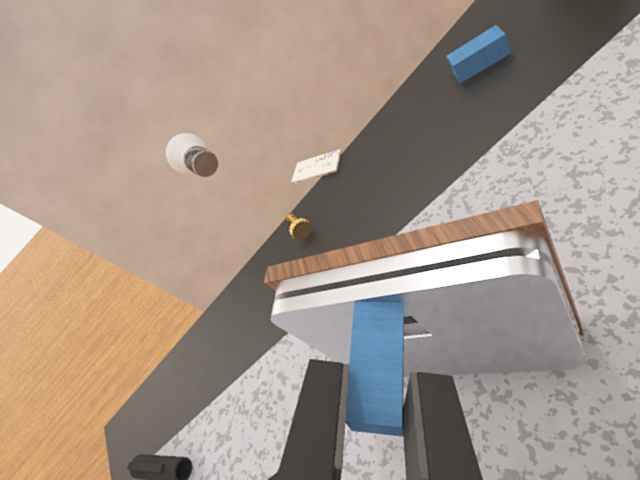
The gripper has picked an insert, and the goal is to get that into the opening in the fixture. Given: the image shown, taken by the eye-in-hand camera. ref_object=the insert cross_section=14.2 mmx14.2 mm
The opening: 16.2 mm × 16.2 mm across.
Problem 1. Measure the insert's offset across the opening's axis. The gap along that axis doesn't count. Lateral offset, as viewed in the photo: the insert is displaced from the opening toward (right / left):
Left
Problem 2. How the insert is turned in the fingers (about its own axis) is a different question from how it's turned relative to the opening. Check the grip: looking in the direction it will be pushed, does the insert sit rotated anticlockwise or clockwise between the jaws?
It sits rotated anticlockwise between the jaws.
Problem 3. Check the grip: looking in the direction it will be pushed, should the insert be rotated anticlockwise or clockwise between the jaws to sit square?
It should be rotated clockwise between the jaws.
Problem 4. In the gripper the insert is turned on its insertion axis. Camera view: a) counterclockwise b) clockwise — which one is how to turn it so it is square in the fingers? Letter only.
b
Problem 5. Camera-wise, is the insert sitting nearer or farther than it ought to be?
nearer
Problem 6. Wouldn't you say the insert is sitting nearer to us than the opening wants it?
Yes
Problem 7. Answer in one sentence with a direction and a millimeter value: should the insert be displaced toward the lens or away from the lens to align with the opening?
It should be displaced 13.1 mm away from the lens.
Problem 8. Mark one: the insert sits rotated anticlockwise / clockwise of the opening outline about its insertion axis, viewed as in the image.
clockwise
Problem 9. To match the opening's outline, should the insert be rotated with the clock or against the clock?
against
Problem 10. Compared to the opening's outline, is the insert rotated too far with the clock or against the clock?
with
